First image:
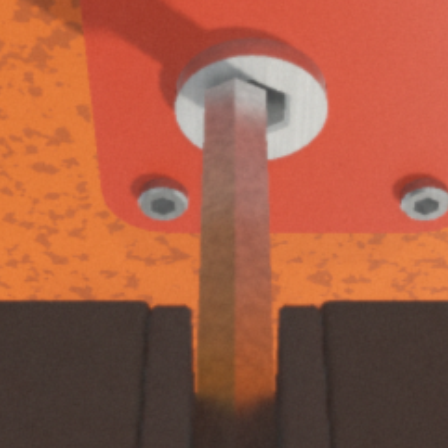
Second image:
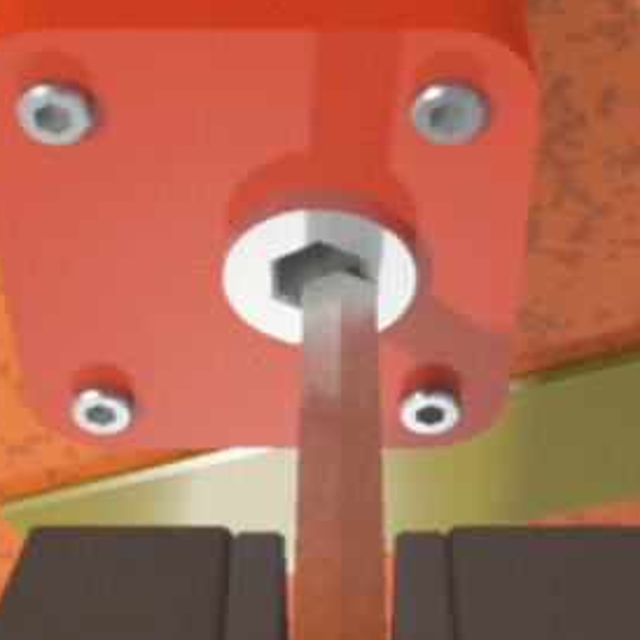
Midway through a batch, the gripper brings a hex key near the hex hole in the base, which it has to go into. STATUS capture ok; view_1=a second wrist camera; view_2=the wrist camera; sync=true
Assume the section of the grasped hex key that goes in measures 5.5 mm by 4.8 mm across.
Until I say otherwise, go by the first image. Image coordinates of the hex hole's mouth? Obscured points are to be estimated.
(251, 110)
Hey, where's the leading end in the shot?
(235, 99)
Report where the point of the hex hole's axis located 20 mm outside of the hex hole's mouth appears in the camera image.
(254, 331)
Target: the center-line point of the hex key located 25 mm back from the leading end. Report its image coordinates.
(235, 392)
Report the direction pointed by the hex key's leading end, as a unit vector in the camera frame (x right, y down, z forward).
[0.00, -0.61, 0.79]
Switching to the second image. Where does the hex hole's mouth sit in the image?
(319, 280)
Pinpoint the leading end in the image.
(339, 297)
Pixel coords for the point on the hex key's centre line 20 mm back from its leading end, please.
(339, 577)
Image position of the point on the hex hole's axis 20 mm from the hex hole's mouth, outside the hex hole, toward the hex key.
(315, 560)
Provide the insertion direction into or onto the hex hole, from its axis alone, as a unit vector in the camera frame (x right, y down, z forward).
[0.00, -0.61, 0.79]
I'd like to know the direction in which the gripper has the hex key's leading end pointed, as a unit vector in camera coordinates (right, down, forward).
[0.00, -0.61, 0.79]
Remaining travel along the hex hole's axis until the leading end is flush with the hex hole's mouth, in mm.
0.1 mm
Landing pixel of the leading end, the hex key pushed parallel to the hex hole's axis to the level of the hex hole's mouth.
(339, 295)
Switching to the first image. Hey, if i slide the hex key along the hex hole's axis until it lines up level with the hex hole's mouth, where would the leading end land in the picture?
(235, 98)
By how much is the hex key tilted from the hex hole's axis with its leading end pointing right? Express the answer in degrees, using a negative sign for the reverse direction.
0
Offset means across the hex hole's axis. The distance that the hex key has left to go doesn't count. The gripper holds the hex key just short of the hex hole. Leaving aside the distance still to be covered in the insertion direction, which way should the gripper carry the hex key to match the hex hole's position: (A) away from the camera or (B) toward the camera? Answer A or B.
A
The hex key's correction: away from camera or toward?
Away from the camera.
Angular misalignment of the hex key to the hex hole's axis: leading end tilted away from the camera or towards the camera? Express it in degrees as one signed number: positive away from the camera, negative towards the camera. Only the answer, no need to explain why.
0
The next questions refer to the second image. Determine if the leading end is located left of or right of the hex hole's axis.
Right
